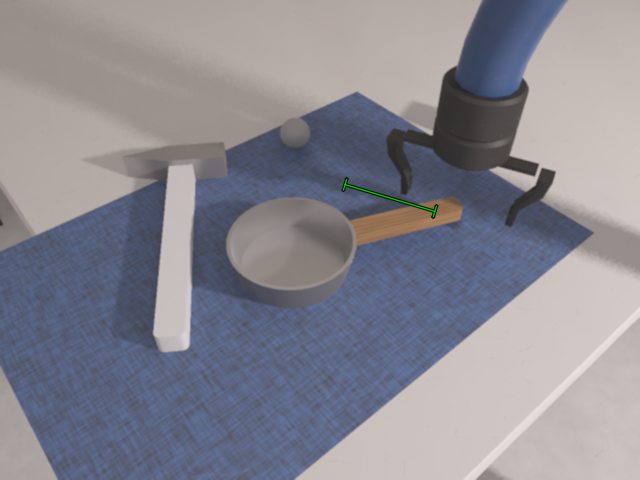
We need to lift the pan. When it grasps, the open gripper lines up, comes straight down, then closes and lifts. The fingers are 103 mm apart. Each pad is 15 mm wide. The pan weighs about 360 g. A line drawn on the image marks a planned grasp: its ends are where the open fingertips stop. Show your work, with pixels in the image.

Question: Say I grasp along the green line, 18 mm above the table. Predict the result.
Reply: Open fingertips: [345, 184] and [434, 211]
Way in: a finger hits the pan at [437, 200].
Answer: A finger hits the pan on the way in.
